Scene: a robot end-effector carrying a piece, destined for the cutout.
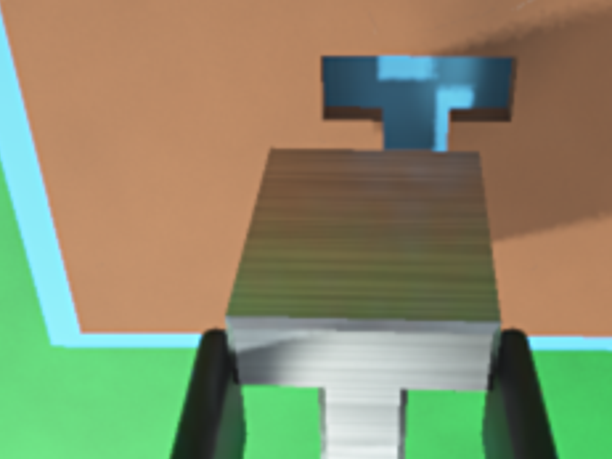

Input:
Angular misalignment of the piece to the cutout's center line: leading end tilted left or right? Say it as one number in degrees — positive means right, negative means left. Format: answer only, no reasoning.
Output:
1.5
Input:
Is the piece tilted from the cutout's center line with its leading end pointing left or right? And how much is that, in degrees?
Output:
Right, 1.5 degrees
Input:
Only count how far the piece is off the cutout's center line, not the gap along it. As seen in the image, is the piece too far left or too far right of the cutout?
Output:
Too far left
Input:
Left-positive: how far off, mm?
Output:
9.1 mm
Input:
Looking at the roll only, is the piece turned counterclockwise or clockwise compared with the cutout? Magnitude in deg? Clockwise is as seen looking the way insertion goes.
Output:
Clockwise, 0.1 degrees
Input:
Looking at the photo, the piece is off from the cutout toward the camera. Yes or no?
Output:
No
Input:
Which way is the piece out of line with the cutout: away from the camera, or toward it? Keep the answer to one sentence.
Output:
It is out of line away from the camera.
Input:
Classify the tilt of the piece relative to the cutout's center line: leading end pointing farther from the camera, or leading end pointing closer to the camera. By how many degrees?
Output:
Closer, 1.5 degrees
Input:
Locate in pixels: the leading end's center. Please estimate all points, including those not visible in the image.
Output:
(373, 237)
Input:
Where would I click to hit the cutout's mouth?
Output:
(415, 150)
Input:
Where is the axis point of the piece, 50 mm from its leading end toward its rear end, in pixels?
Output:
(363, 404)
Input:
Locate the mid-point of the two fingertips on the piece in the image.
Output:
(364, 384)
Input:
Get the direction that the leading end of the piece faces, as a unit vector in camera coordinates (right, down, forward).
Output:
[0.04, -0.66, 0.75]
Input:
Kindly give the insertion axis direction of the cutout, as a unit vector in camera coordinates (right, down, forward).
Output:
[0.01, -0.63, 0.77]
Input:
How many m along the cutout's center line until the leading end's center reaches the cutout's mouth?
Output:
0.0224 m
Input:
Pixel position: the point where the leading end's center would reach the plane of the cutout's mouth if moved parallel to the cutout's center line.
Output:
(374, 186)
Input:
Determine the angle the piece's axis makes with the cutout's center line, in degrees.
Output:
2.1 degrees
